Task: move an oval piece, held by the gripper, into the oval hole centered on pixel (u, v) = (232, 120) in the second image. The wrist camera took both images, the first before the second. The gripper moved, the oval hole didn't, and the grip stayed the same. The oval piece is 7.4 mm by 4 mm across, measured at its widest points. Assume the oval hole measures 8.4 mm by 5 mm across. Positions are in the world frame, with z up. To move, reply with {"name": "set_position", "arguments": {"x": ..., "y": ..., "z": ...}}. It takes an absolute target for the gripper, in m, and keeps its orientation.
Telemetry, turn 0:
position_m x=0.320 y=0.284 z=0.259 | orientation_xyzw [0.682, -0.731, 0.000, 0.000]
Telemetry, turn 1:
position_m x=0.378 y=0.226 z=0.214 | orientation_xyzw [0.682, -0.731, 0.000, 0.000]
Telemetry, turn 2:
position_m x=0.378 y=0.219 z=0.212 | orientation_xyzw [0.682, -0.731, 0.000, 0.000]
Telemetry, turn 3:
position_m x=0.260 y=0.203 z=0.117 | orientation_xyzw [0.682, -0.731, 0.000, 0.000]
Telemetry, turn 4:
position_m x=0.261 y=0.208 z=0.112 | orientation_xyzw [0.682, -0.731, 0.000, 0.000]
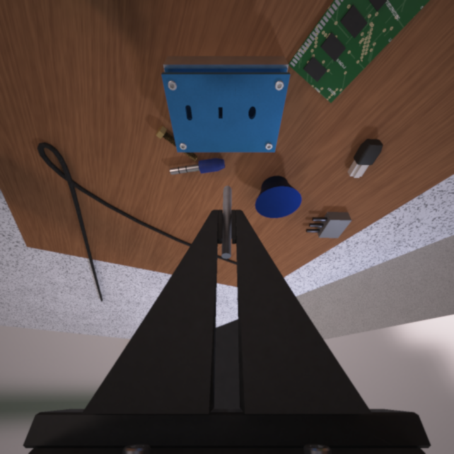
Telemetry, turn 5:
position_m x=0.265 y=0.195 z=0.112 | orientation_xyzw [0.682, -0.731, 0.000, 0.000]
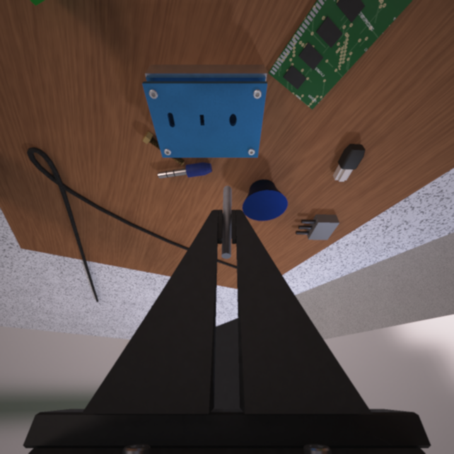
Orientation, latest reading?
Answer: [0.682, -0.731, 0.000, 0.000]

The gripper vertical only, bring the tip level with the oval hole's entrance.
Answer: {"name": "set_position", "arguments": {"x": 0.265, "y": 0.195, "z": 0.043}}
